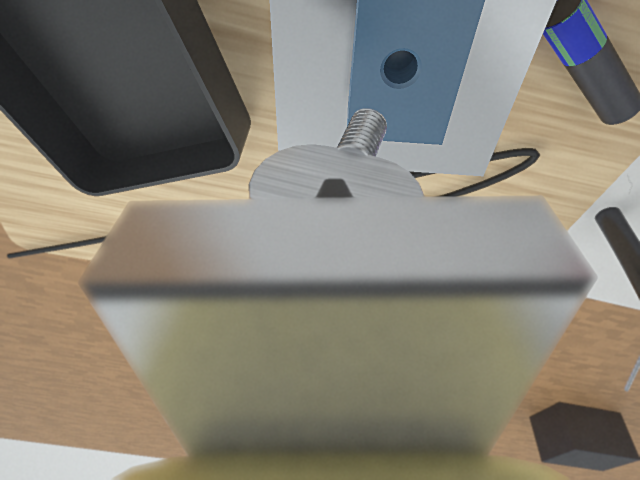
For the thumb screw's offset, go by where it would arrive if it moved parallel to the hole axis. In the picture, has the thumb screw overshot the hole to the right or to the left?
It has overshot to the left.
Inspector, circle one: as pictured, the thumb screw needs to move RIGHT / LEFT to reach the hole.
Right
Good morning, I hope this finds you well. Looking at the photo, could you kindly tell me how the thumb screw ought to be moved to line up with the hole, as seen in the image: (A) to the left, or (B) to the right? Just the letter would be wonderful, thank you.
B
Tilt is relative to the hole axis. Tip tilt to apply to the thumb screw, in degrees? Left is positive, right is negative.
+16°
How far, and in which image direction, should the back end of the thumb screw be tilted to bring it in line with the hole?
16° to the right
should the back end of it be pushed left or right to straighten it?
right
